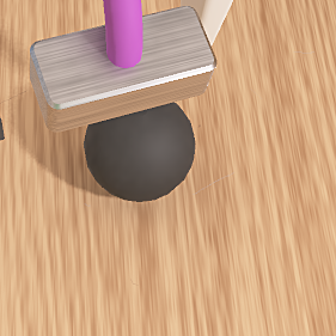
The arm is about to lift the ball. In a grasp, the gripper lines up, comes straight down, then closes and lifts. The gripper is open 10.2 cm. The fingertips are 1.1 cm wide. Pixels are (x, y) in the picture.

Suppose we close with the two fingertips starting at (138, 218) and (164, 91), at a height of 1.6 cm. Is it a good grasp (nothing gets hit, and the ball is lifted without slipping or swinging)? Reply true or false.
true
